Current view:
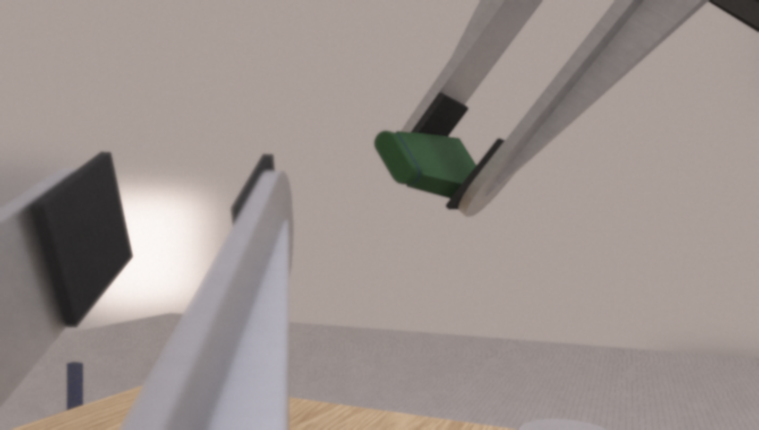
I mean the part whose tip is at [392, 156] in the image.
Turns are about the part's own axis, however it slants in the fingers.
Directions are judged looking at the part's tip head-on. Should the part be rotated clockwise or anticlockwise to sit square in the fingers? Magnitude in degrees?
18° anticlockwise
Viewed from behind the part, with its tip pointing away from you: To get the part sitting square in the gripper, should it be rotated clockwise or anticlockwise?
clockwise
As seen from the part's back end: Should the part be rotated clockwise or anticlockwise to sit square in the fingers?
clockwise
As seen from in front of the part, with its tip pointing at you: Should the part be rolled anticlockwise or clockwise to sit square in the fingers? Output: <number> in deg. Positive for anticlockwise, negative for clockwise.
18
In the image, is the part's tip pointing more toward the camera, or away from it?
toward
